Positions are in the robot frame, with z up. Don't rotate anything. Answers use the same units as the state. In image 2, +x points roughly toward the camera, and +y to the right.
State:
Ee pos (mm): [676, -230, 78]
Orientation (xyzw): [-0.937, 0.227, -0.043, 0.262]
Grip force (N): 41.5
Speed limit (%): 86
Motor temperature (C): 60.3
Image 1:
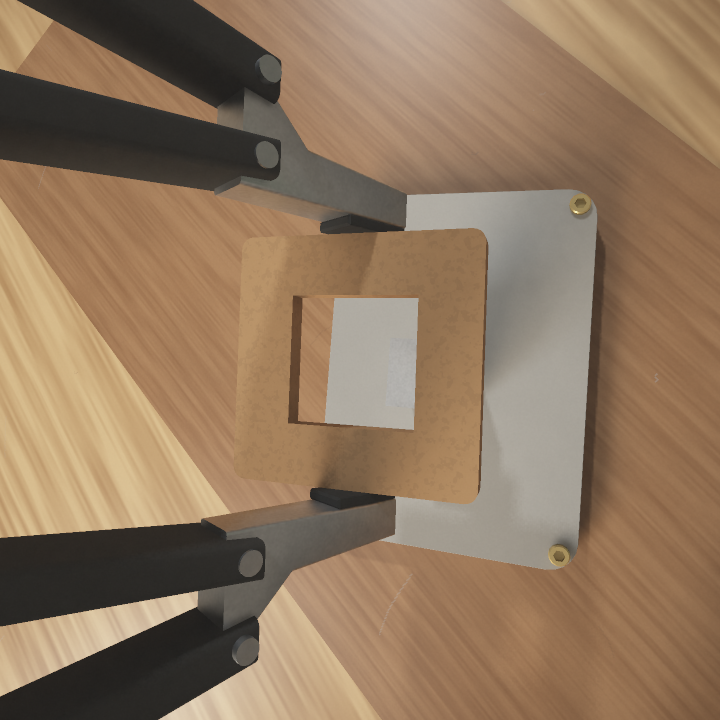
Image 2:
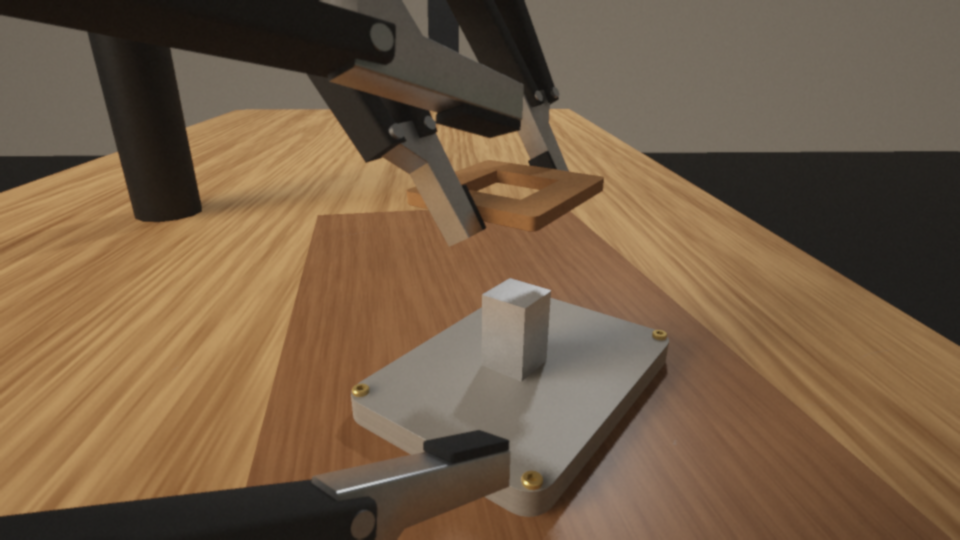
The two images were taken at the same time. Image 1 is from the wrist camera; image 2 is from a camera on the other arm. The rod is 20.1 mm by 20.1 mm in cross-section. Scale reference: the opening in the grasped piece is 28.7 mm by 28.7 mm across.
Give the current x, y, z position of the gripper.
[676, -230, 78]
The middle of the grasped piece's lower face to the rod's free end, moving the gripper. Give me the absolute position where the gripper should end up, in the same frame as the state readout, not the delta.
[680, -225, 40]
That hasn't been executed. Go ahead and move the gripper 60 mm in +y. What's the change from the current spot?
[0, 60, 0]
